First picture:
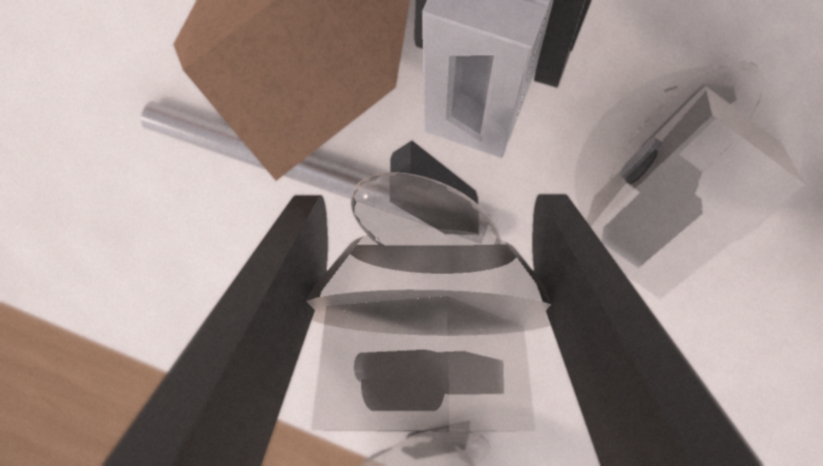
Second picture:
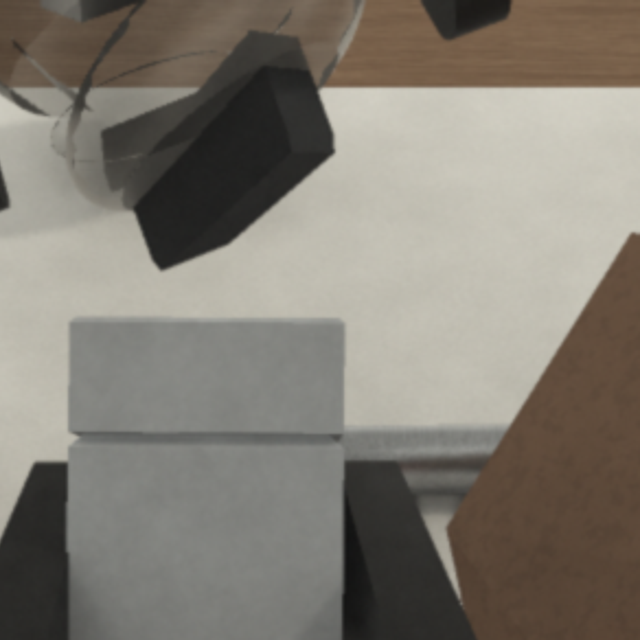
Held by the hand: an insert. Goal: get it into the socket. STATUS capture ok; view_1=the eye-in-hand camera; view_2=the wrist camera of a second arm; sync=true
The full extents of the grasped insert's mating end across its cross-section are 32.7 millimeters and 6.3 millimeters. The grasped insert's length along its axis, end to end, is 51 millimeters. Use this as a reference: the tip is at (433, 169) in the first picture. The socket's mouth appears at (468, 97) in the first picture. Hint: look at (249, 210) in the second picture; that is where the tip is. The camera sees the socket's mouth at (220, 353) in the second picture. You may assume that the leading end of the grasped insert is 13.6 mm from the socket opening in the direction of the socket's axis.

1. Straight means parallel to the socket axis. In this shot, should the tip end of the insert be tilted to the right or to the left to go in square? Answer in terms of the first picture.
It should be tilted to the right.
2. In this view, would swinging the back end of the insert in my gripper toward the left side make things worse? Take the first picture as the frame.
No
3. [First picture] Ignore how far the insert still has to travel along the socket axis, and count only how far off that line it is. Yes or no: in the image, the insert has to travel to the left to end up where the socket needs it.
No
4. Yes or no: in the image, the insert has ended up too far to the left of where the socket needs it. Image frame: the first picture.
Yes
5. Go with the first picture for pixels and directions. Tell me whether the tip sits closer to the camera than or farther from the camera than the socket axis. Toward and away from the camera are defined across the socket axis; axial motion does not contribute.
Farther
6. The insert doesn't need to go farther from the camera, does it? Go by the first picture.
No, it doesn't.
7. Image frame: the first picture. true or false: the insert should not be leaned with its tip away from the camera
true
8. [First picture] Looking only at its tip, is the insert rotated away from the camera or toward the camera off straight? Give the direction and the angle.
Away from the camera, 2.2°
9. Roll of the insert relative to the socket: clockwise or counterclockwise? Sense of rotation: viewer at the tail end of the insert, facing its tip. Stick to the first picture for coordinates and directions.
Counterclockwise
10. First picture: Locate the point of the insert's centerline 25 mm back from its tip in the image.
(434, 292)
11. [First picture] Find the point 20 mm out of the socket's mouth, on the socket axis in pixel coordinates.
(432, 188)
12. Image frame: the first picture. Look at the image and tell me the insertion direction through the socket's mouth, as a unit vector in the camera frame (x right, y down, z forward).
[0.36, -0.90, 0.25]
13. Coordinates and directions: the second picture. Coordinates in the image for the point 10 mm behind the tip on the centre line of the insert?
(210, 104)
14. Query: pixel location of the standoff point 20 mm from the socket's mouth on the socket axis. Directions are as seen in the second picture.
(222, 114)
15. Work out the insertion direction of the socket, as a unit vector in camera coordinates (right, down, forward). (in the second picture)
[-0.01, 1.00, 0.00]
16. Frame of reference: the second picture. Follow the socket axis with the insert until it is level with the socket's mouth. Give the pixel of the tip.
(247, 363)
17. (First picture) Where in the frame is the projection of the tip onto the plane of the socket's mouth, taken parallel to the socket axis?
(456, 112)
